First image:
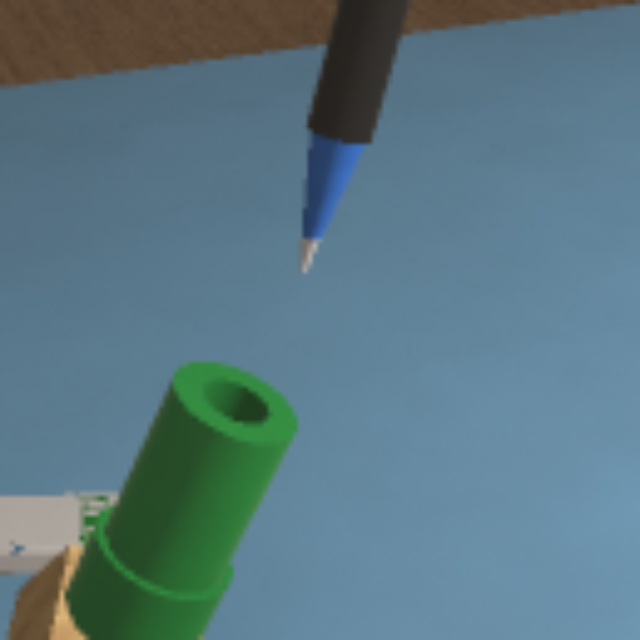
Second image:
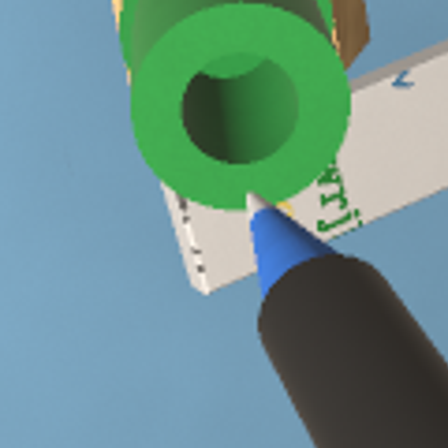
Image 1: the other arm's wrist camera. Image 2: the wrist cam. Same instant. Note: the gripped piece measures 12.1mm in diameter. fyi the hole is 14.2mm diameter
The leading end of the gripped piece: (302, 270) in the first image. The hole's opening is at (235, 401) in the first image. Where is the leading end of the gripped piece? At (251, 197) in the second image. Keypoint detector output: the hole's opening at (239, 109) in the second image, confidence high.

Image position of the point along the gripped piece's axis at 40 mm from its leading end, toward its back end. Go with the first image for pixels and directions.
(357, 65)
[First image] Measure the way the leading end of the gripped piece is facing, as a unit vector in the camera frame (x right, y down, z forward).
[-0.19, 0.90, 0.40]
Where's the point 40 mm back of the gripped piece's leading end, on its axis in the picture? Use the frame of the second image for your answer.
(370, 387)
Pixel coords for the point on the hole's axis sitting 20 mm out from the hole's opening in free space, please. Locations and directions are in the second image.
(249, 164)
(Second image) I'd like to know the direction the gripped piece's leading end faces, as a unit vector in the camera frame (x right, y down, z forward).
[-0.07, -0.40, 0.91]
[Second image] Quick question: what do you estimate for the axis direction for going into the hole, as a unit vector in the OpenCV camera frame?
[0.11, -0.37, 0.92]
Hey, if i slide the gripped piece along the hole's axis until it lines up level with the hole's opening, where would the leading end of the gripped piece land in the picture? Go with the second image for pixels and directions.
(236, 105)
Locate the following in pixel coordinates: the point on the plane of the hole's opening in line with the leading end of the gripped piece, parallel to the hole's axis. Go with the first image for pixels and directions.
(237, 403)
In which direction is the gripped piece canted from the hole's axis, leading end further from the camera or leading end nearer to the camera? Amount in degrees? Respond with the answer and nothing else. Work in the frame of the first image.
Nearer, 2°
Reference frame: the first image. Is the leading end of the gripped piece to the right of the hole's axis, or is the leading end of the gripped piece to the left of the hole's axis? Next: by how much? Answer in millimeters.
0 mm
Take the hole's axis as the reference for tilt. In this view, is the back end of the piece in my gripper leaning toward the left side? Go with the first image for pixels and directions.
Yes
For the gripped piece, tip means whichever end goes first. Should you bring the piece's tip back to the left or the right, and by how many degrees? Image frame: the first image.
The left, 10°
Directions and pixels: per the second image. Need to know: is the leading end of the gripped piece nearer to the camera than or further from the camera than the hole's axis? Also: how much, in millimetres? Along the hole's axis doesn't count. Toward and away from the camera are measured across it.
Nearer, 1 mm
